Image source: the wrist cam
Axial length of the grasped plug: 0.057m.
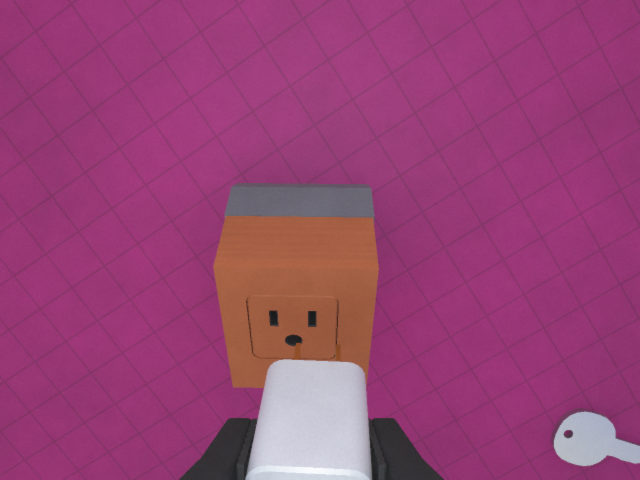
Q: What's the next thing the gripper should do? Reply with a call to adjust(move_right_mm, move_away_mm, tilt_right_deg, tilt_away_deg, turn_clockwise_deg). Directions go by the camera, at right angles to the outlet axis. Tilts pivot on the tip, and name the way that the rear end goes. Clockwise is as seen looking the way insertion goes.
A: adjust(-8.6, -3.8, 2, 17, 0)
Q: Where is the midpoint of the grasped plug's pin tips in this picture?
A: (317, 364)
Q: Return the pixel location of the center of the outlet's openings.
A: (293, 329)
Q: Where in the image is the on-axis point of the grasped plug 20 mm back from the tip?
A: (315, 406)
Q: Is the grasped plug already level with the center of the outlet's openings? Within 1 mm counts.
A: No
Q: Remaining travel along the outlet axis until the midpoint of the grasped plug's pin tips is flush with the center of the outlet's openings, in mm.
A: 11.4 mm
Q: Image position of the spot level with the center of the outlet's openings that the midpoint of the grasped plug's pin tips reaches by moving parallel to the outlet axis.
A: (318, 337)
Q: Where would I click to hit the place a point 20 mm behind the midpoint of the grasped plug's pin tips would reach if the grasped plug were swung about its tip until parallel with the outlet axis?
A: (316, 419)
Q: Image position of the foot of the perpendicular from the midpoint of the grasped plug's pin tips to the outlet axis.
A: (291, 356)
